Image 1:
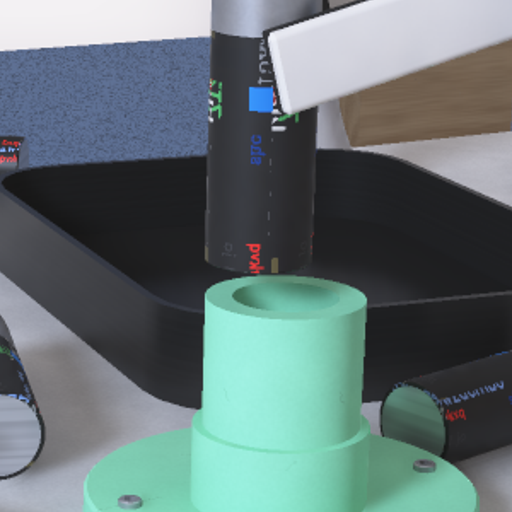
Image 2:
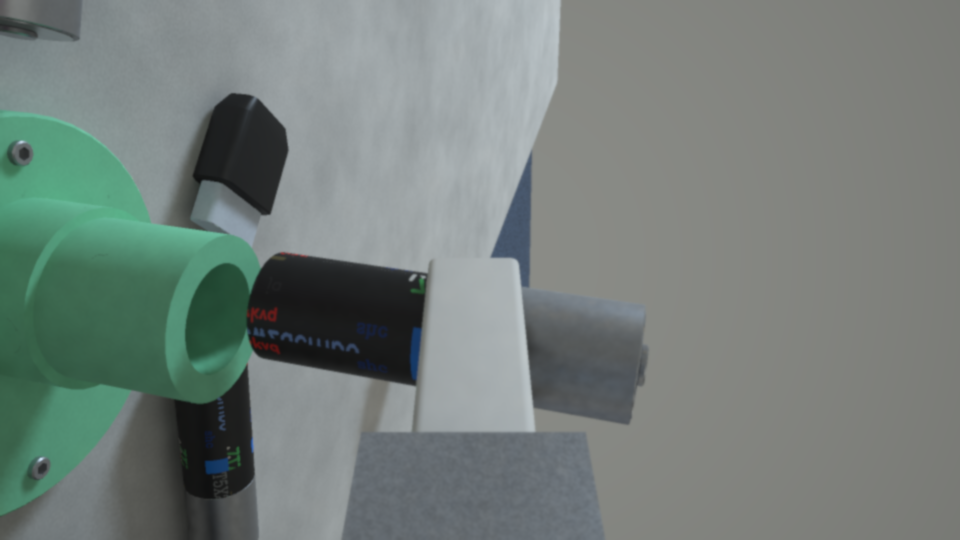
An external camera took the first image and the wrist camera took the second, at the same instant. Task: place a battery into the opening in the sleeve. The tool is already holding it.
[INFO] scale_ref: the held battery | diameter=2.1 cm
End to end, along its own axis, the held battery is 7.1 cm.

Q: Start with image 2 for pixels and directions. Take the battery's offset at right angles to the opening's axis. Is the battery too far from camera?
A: Yes
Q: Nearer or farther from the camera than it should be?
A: farther
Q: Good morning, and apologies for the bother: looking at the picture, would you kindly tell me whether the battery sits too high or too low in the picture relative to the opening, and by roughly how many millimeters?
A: Too high, by 4 mm
